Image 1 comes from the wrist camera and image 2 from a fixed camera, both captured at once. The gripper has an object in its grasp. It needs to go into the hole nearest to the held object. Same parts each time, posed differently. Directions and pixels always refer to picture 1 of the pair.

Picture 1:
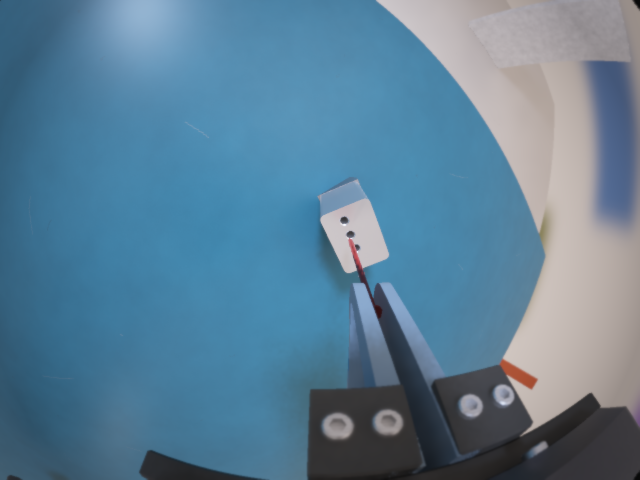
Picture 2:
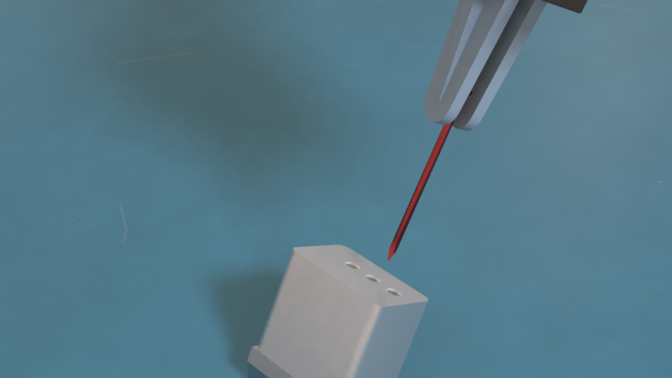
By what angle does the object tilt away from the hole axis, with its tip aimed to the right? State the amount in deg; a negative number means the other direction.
-2
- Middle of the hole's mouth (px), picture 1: (350, 235)

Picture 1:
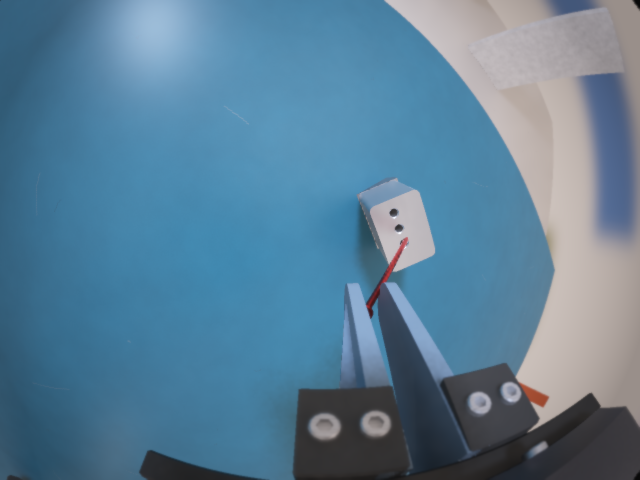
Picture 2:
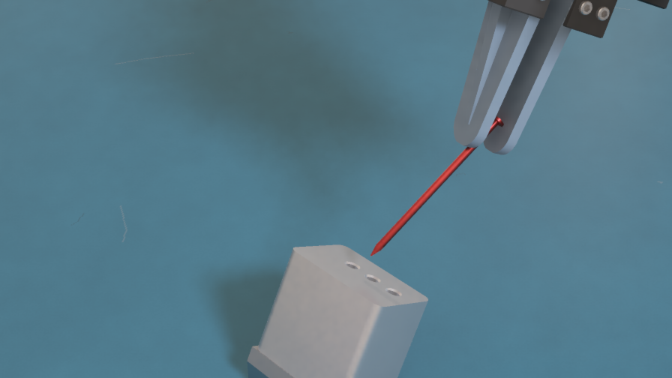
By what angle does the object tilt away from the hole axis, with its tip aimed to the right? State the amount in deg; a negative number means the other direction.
30
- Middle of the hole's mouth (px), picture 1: (399, 228)
